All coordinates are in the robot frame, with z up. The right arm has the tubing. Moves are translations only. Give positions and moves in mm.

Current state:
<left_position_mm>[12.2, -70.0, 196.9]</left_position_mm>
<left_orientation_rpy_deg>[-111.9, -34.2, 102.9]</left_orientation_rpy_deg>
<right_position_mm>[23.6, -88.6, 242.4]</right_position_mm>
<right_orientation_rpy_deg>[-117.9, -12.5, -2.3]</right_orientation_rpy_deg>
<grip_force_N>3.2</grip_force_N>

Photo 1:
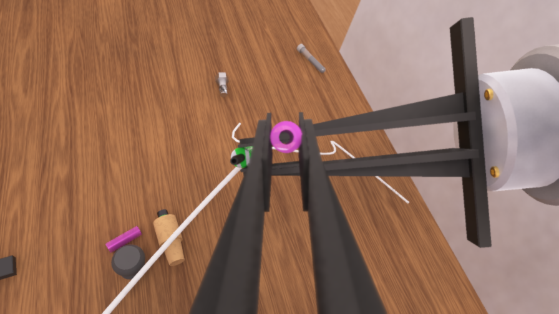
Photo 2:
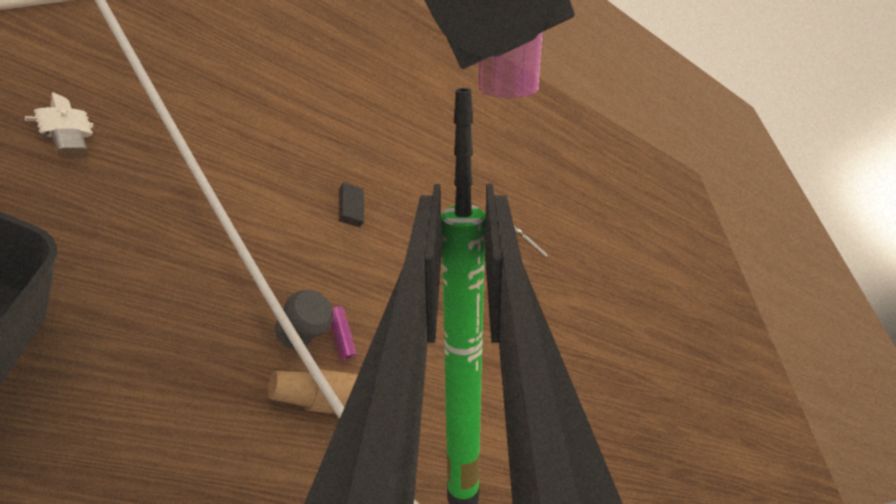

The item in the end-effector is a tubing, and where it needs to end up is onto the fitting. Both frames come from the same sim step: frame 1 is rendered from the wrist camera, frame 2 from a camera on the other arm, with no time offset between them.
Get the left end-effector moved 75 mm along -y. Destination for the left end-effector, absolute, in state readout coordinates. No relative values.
[12.2, -145.0, 196.9]
